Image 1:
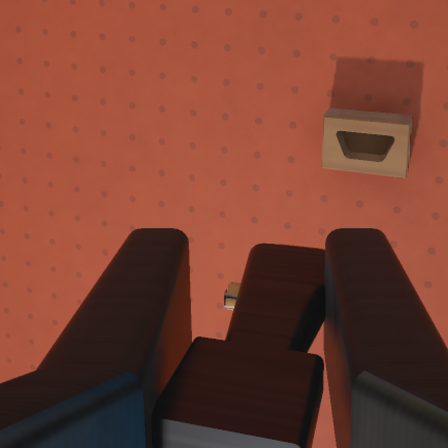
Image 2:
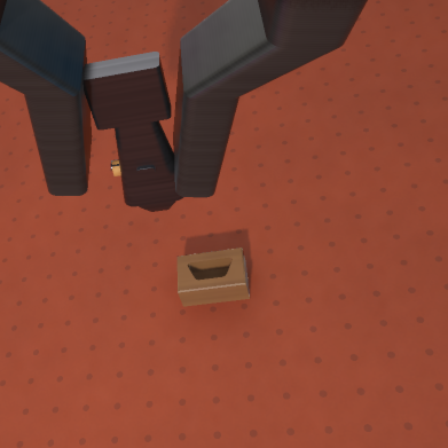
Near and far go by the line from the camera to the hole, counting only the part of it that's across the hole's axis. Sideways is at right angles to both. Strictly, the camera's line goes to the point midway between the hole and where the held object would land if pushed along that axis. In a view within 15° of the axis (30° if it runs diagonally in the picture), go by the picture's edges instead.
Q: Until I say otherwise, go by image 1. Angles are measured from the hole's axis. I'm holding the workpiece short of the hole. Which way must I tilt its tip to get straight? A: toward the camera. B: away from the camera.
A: A
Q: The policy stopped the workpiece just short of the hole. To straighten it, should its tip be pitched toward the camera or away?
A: Its tip should be pitched toward the camera.
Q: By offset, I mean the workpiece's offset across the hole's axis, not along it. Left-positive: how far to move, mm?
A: -3 mm
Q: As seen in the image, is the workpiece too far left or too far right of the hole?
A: Too far left
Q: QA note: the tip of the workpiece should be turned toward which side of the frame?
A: Right
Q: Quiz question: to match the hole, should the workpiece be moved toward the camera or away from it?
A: Toward it
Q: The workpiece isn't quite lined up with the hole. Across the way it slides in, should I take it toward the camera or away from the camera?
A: toward
